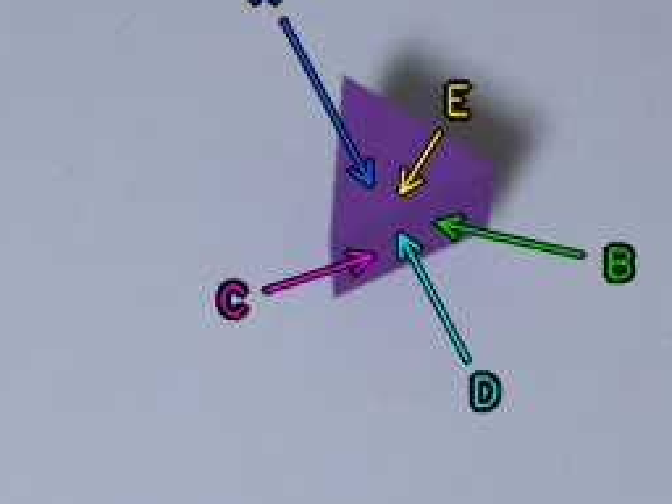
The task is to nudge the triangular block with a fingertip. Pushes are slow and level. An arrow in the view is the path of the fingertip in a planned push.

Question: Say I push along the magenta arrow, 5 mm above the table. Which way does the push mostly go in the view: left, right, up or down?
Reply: right

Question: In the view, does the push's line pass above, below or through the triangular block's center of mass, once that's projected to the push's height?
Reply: Below it

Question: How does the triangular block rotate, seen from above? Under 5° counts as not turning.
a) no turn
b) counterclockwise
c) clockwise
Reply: b
